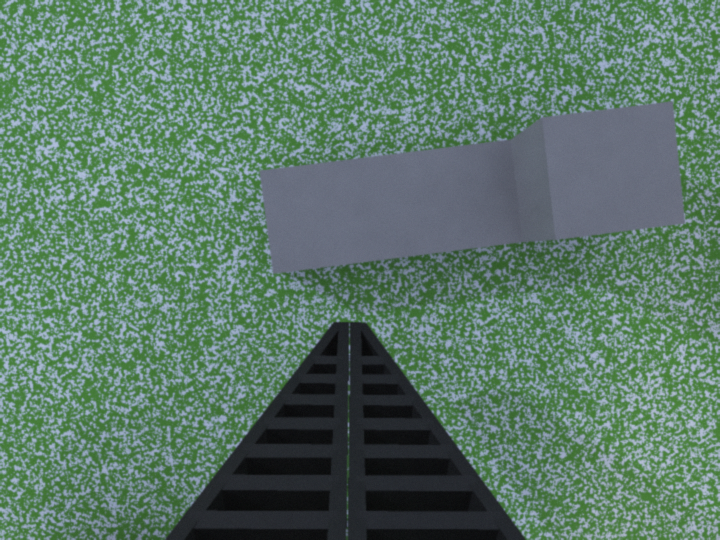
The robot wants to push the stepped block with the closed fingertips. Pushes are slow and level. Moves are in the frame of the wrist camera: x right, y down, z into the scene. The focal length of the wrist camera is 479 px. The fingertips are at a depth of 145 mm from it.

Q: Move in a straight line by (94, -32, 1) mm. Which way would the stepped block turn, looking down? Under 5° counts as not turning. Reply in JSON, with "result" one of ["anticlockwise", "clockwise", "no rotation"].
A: {"result": "no rotation"}

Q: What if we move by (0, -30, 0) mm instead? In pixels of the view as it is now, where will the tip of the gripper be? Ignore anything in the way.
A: (349, 240)

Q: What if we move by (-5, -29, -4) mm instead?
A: (332, 240)

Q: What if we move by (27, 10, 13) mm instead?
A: (431, 364)
